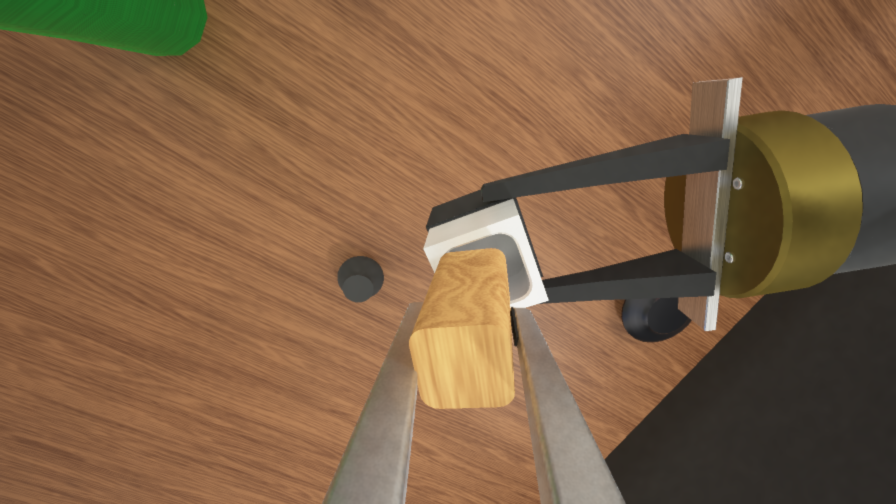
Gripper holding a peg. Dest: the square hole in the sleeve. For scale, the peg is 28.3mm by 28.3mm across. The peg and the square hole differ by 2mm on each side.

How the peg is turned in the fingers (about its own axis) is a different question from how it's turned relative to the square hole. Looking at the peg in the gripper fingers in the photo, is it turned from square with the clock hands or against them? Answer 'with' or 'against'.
against
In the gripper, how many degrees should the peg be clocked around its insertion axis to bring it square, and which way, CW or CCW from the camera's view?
11.8° CW
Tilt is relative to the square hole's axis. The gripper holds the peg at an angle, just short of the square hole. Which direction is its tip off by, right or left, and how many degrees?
Right, 3.4 degrees
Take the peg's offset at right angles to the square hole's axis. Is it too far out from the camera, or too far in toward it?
Too far out from the camera, 2 mm.
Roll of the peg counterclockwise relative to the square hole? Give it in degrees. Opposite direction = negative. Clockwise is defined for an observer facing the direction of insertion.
-13.0
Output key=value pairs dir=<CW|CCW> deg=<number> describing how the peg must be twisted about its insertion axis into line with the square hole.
dir=CCW deg=13.0
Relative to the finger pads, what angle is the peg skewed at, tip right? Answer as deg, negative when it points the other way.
+6.2
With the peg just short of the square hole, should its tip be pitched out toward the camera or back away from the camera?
Out toward the camera
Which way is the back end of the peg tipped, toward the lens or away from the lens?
Toward the lens
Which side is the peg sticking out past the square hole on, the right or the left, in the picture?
left
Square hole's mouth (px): x=487, y=275
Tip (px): x=474, y=280
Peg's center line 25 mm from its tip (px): x=470, y=309
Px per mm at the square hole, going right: 2.3
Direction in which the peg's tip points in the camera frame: [0.12, -0.36, 0.92]
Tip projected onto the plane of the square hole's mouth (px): x=474, y=279
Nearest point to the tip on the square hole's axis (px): x=487, y=276
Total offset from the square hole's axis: 6 mm
